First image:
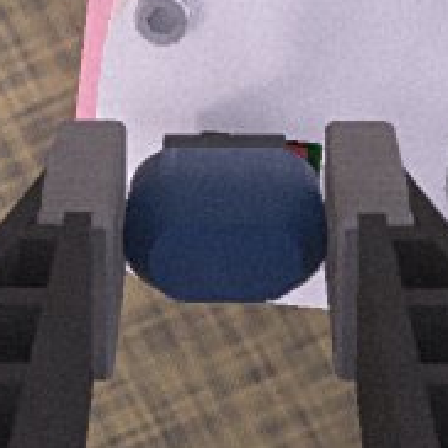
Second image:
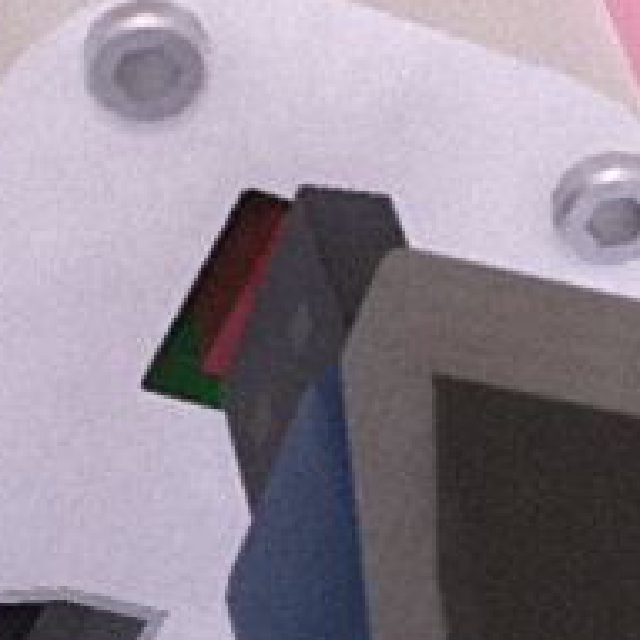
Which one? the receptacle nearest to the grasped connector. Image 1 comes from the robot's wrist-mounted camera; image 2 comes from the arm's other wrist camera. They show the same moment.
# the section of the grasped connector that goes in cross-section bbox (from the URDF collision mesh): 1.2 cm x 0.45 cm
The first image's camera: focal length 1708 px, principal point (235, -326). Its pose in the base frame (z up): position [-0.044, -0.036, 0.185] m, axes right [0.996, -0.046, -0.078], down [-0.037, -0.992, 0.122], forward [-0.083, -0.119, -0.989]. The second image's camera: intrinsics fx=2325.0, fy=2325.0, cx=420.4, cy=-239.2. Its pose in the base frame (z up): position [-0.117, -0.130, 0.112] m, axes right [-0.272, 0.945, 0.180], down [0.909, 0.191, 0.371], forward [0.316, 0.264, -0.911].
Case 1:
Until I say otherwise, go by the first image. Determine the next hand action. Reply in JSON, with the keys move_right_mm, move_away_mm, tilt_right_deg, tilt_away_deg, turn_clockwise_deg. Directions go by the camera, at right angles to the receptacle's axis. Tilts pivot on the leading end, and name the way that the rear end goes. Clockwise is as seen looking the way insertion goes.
{"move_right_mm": 3.4, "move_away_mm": 1.8, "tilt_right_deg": 0, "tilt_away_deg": 7, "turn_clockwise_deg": 6}
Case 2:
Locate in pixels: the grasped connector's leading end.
(224, 156)
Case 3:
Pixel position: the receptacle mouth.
(259, 160)
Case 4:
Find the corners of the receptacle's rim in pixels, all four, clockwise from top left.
(200, 130), (323, 143), (317, 190), (194, 177)
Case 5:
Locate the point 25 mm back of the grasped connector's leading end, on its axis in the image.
(225, 244)
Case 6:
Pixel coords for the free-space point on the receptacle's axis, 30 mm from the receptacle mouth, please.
(266, 310)
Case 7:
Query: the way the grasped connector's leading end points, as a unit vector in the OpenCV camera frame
[-0.01, -0.01, 1.00]
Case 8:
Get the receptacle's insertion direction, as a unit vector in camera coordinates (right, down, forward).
[-0.01, -0.13, 0.99]
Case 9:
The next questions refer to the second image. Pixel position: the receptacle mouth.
(238, 303)
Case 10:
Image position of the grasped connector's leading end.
(302, 291)
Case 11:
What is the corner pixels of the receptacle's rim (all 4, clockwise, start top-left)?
(244, 184), (343, 214), (232, 415), (136, 389)
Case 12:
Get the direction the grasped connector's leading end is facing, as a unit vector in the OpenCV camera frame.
[-0.25, -0.47, 0.84]
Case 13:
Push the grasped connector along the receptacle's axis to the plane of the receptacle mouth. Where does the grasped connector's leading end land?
(296, 250)
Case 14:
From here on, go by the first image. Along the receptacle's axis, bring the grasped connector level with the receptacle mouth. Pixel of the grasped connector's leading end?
(224, 144)
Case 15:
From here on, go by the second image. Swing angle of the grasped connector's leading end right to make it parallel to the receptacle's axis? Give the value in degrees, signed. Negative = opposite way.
+6
